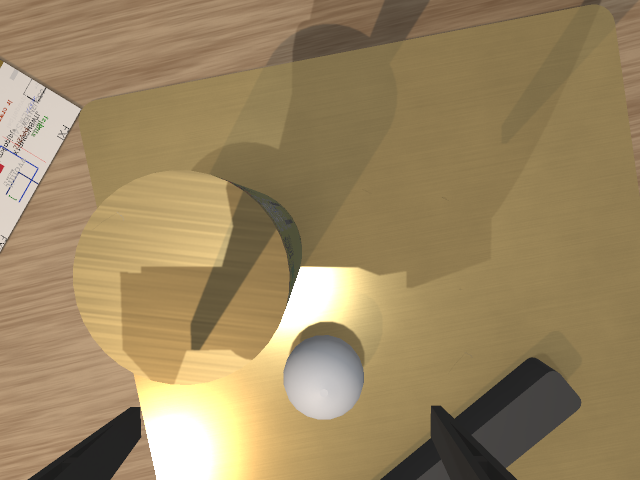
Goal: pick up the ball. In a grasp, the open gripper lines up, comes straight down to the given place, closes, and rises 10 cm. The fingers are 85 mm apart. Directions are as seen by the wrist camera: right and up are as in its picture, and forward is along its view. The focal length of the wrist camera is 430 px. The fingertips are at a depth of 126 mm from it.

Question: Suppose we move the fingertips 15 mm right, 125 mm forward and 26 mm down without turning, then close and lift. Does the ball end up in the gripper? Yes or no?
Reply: Yes

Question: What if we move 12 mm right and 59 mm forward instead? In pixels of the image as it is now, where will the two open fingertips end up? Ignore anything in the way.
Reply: (226, 364) and (423, 363)

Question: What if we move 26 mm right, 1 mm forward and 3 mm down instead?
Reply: (228, 431) and (516, 430)
